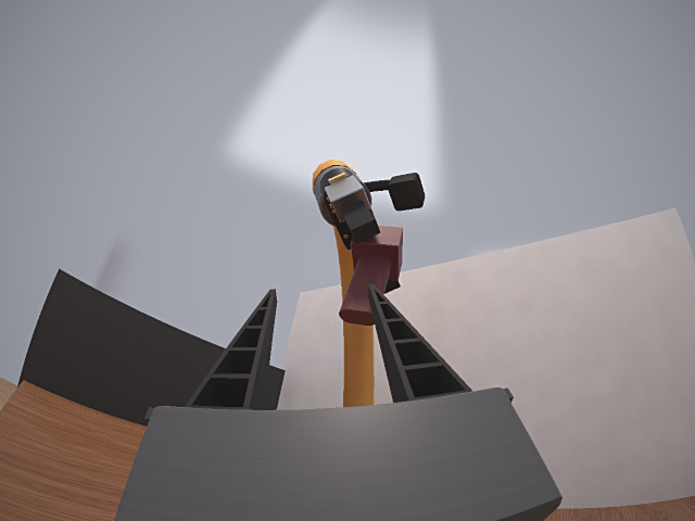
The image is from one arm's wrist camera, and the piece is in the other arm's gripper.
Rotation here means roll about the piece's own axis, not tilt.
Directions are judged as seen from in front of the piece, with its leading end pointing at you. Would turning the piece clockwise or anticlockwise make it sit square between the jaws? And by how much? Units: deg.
17° anticlockwise
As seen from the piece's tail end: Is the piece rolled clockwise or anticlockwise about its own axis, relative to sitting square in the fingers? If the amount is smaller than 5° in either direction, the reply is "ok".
anticlockwise
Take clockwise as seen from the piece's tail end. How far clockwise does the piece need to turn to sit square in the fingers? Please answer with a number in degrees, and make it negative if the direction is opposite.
17
